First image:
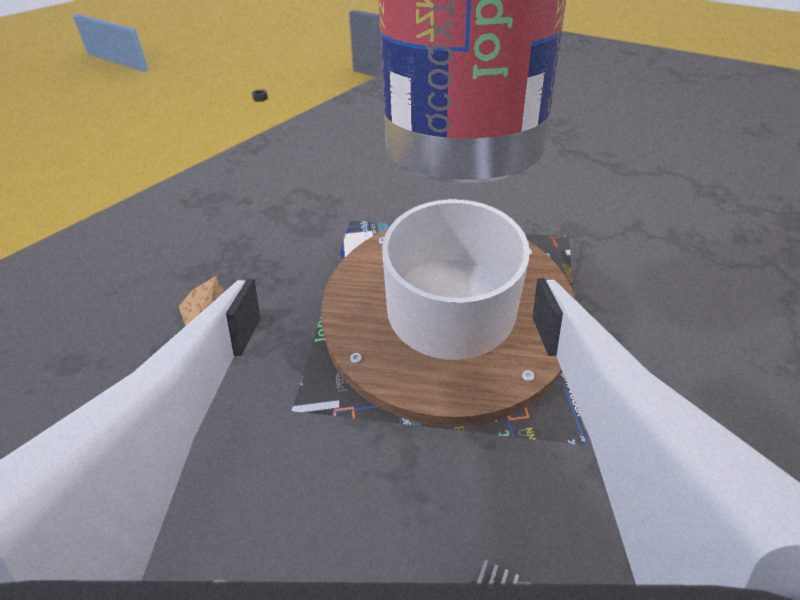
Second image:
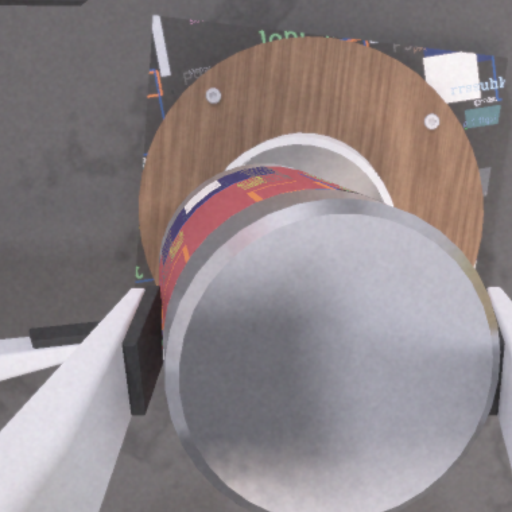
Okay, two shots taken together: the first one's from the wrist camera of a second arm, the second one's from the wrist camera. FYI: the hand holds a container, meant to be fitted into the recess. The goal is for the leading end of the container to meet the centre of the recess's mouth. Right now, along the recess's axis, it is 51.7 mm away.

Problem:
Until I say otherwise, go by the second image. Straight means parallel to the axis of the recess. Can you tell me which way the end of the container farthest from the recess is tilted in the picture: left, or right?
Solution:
Right
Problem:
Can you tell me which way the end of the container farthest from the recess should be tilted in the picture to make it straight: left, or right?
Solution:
Left
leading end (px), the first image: [464, 150]
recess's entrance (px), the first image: [455, 246]
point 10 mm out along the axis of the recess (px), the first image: [456, 228]
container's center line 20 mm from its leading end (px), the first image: [466, 89]
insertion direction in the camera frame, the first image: [0.03, 0.64, 0.76]
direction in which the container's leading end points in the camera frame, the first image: [0.03, 0.78, 0.62]
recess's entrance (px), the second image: [299, 237]
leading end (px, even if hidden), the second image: [263, 267]
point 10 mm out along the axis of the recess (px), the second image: [298, 241]
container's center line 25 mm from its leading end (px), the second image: [276, 285]
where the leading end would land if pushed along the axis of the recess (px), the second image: [276, 238]
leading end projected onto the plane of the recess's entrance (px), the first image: [456, 258]
